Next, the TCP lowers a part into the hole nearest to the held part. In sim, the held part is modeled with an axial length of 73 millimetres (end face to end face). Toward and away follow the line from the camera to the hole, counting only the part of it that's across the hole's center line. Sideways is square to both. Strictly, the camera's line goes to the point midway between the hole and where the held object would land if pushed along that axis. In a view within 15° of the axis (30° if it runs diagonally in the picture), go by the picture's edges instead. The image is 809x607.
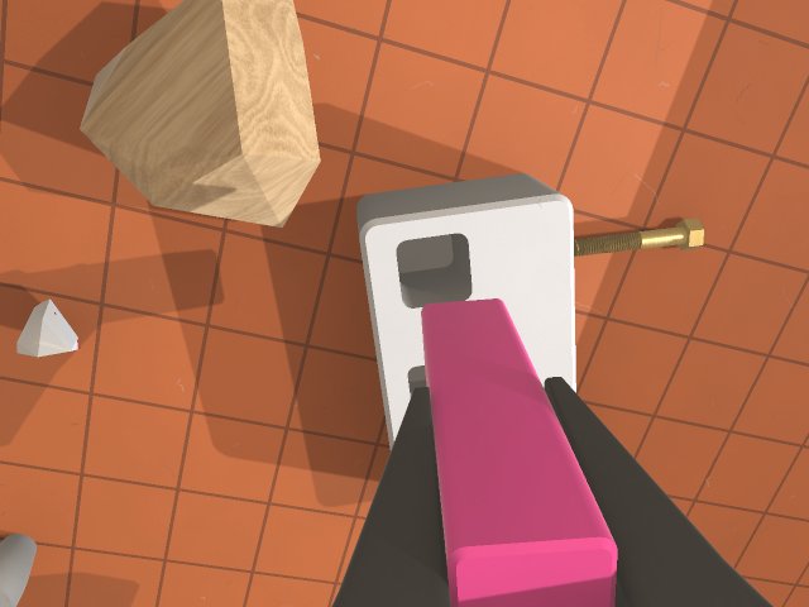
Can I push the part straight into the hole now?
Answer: No. Swing the part's rear end 4 deg right and 2 deg farther from the camera, pivoting on its tip. Twist it 2 deg counterclockwise, as seen from its rear end. Then guide it straight in.
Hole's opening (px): x=434, y=271
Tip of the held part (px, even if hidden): x=464, y=338
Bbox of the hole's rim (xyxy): [394, 231, 473, 310]
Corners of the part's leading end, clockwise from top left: x=424, y=306, x=500, y=300, x=502, y=369, x=429, y=374
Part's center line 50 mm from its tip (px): x=500, y=481
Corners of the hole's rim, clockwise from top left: x=394, y=241, x=467, y=231, x=473, y=299, x=403, y=310
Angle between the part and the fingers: 20 deg
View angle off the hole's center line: 20 deg
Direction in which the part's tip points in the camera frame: [-0.01, -0.35, 0.94]
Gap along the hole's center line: 44.2 mm
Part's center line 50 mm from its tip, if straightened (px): x=529, y=483
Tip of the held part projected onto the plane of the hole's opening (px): x=435, y=273
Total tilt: 5 deg
